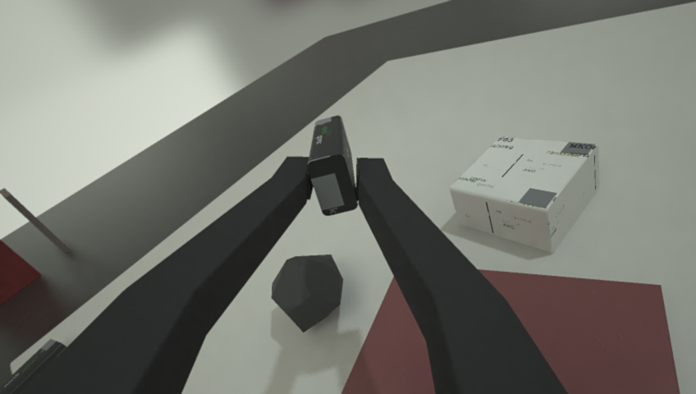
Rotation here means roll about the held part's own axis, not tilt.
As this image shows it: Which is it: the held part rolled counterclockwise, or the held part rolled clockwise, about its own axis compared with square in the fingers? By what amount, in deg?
counterclockwise, 15°

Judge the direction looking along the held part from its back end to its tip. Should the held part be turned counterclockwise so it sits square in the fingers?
no

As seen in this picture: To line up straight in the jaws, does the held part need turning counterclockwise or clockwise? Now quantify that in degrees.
clockwise, 15°
